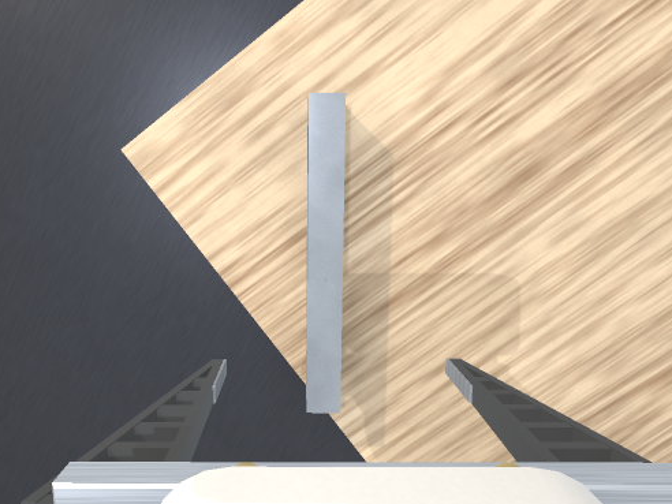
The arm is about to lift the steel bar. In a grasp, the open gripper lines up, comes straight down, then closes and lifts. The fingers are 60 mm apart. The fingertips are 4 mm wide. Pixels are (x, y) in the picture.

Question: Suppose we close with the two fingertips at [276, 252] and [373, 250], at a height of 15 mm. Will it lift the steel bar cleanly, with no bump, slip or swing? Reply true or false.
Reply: true
